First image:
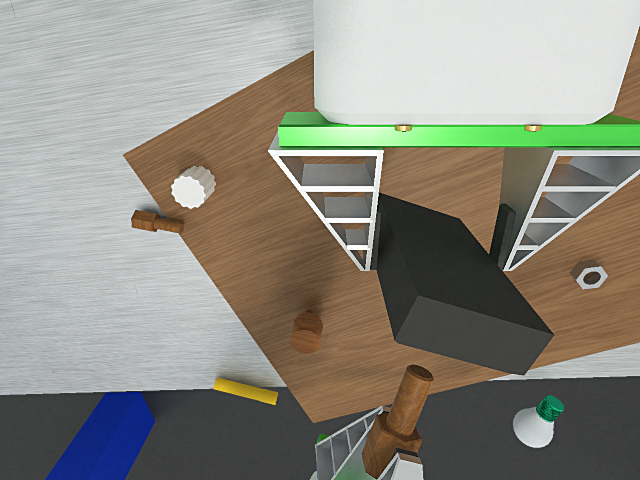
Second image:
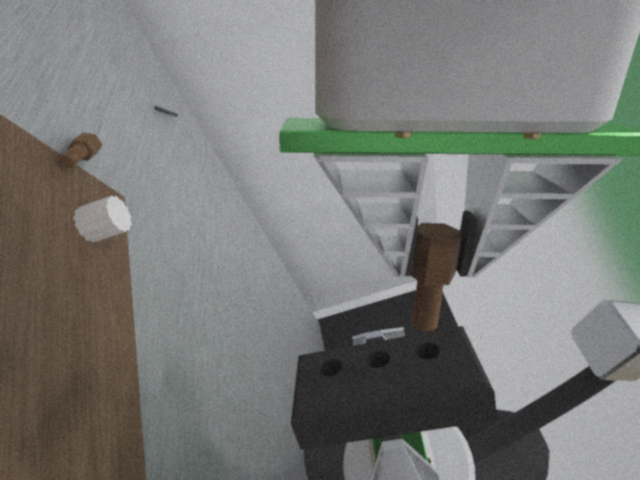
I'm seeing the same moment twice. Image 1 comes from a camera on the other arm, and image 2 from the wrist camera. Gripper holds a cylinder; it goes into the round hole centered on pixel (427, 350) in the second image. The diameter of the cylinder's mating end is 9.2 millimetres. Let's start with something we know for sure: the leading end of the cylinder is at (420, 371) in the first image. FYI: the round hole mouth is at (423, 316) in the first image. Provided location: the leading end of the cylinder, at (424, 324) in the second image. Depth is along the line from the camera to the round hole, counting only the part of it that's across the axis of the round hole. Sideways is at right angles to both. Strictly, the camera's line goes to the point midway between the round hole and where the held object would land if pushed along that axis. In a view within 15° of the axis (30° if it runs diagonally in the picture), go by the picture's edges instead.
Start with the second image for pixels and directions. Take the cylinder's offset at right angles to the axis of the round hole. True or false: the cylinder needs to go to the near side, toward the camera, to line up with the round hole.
False

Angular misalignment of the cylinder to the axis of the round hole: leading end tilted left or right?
Left

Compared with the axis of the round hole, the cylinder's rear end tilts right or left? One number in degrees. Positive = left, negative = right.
-15

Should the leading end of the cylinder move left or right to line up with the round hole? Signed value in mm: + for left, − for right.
0.6

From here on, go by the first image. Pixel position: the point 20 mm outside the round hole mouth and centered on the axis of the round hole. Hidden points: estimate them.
(396, 364)

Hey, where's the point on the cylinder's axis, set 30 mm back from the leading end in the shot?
(390, 448)

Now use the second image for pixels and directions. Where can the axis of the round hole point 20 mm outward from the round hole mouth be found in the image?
(420, 311)

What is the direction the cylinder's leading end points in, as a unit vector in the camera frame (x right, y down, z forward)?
[-0.01, 0.90, 0.43]

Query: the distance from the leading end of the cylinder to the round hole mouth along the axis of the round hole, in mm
20.3 mm

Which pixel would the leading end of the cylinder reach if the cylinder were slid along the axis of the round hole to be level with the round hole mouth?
(431, 366)

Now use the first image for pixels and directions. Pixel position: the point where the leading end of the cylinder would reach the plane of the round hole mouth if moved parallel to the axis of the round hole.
(449, 323)

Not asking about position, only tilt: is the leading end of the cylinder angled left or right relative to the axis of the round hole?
Left

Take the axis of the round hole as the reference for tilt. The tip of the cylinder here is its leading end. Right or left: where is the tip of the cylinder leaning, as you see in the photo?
left
